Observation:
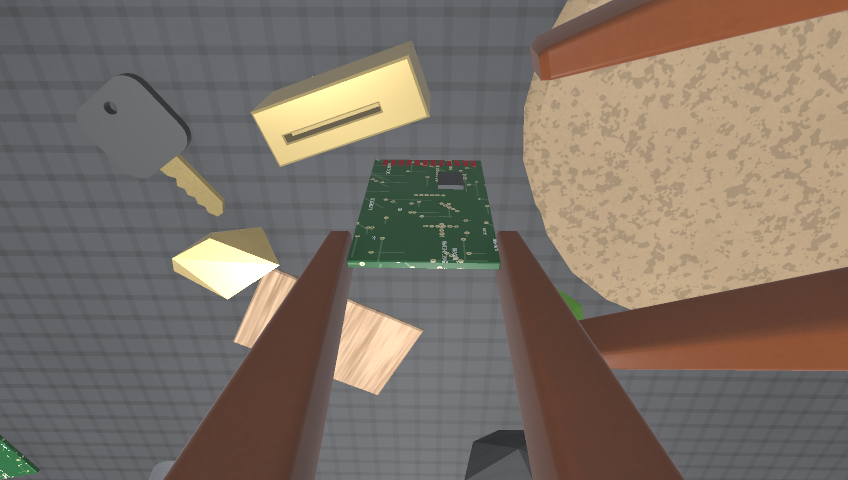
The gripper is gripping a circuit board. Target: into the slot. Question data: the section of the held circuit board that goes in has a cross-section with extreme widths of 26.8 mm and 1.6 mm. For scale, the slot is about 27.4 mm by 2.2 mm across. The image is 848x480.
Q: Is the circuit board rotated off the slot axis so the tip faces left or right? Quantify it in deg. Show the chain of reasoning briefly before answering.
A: Tip at (427, 162)
30 mm back along its center line: (425, 220)
If it were straight, that would be at (426, 219)
The difference has a component of 0.6 px left
At about 4.88 px/mm, that's 0.6 / 4.88 = 0.1 mm
Its back end leans asin(0.1 / 30) = 0° that way
Final answer: 0°
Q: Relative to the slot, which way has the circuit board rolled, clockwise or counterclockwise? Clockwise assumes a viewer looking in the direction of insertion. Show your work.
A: Across its tip, its midline runs from (375, 162) to (480, 163)
Matched to the slot, that would run from (379, 177) to (478, 146)
So it's rolled about 19° clockwise
Final answer: Clockwise
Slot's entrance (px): (331, 123)
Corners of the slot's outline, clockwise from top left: (283, 136), (377, 103), (381, 111), (287, 143)
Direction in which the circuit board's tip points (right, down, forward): [0.02, -0.52, 0.85]
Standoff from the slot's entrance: 9.3 mm
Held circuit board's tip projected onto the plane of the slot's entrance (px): (428, 149)
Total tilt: 0°
